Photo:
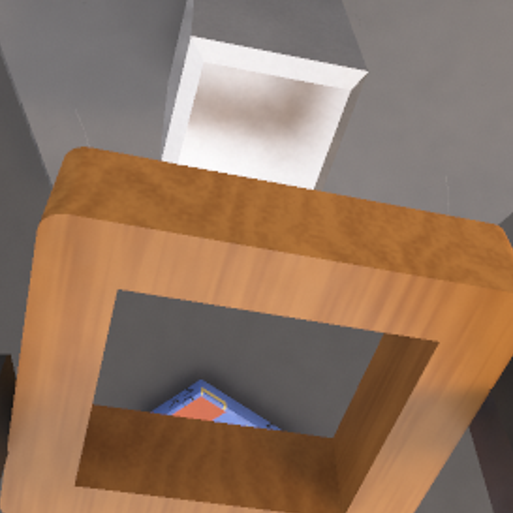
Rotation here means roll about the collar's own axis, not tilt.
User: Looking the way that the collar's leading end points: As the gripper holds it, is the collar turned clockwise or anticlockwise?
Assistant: clockwise
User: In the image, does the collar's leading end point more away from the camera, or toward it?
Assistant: away
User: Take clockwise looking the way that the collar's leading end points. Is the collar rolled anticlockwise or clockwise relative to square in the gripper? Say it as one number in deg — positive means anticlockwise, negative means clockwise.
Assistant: -14
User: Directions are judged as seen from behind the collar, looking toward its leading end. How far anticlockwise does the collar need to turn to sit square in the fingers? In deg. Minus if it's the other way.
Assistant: 14
